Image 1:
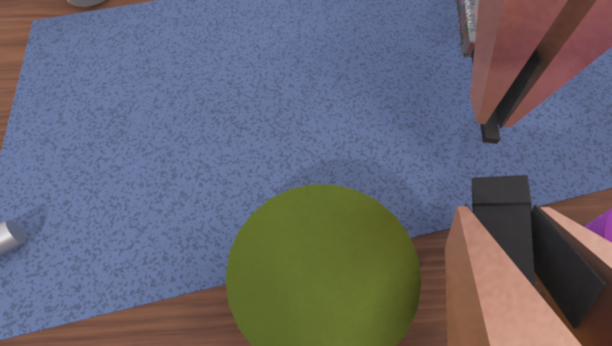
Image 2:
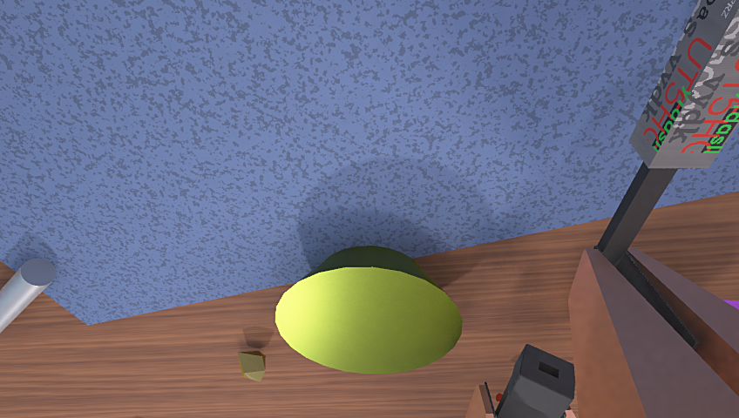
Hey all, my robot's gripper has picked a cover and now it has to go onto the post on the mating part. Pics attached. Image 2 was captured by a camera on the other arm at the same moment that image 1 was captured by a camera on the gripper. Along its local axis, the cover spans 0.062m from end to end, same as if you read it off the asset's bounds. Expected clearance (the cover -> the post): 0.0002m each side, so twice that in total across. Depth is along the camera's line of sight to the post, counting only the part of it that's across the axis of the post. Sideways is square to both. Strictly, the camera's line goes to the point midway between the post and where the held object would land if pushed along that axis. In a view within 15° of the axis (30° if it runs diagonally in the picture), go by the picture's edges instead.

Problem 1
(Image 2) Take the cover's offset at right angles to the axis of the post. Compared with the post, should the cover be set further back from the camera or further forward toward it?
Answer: Further back

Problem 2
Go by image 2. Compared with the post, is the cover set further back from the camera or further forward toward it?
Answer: Further forward

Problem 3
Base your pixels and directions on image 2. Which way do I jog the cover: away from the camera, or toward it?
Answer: away

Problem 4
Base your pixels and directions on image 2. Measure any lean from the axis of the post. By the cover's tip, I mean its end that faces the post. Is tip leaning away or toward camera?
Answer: away

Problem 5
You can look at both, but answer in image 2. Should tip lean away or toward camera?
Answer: toward
